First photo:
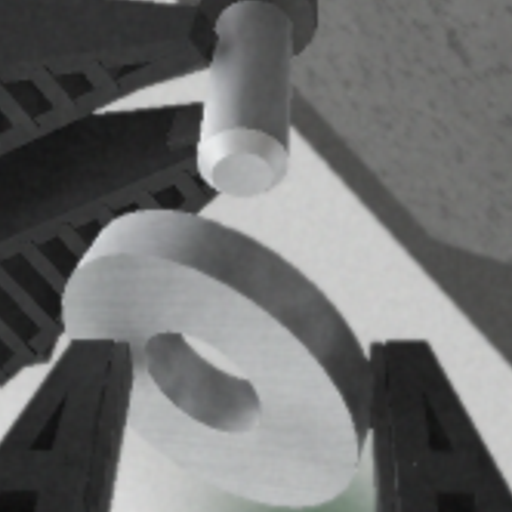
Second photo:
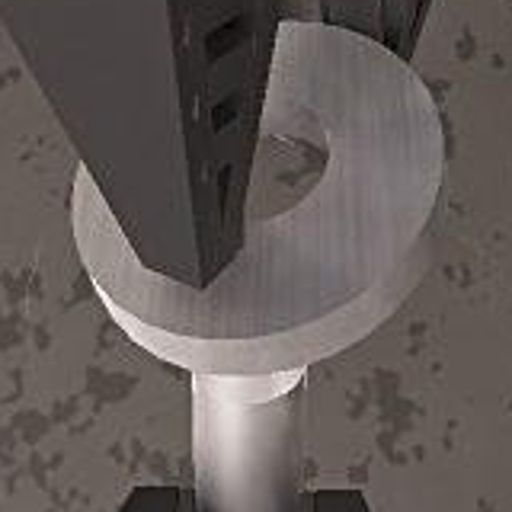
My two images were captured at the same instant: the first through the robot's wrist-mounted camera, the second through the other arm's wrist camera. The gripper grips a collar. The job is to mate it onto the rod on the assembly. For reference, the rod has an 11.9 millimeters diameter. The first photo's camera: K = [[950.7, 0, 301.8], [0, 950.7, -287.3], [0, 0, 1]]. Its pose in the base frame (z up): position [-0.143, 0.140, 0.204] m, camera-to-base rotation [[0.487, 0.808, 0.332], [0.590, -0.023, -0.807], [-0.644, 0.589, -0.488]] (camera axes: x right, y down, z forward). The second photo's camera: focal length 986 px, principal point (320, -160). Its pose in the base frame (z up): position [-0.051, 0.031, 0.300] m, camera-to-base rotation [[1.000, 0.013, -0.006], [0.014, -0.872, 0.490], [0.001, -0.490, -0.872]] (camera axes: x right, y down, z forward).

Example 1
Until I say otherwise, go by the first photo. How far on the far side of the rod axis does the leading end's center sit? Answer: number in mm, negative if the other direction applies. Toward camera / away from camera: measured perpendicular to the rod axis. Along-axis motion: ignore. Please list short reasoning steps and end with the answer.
The first photo: leading end at (226, 332), rod at (242, 175)
The second photo: leading end at (268, 194), rod at (249, 343)
Let g be the gap along the axis, d the offset away from the first photo's camera, and s the offset to the right in the first photo
s ≈ -0.3 mm
In the first photo it looks 15.8 mm out along the axis: 0.75 g + 0.66 d = 15.8
In the second photo it looks 12.9 mm out along the axis: 0.76 g - 0.41 d + 0.51 s = 12.9
Solving: g = 18.7 mm, d = 2.7 mm
Answer: 2.7
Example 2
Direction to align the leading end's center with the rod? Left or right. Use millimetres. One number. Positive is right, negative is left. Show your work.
Leading end at (226, 332), rod at (242, 175)
Gap along the axis ≈ 18.6 mm
Pushed straight on, it lands at (238, 190)
Its miss has a component of 2.5 px left
Scale that way ≈ 7.75 px/mm
Offset = 2.5 / 7.75 = 0.3 mm
Answer: 0.3
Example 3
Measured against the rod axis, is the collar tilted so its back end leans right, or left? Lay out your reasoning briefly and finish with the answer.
Leading end at (226, 332)
10 mm back along its center line: (181, 421)
If it were straight, that would be at (218, 429)
The difference has a component of 37.3 px left
At about 9.79 px/mm, that's 37.3 / 9.79 = 3.8 mm
Its back end leans asin(3.8 / 10) = 22° that way, so its leading end points right
Answer: Left
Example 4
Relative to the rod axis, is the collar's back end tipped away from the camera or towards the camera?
Away
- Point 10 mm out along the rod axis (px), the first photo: (236, 245)
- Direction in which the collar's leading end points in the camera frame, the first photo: [0.39, -0.37, 0.84]
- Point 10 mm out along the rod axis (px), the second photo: (248, 259)
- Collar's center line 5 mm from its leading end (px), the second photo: (257, 162)
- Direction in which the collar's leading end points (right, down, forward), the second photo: [0.17, 0.82, 0.55]
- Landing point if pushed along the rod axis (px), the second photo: (268, 356)
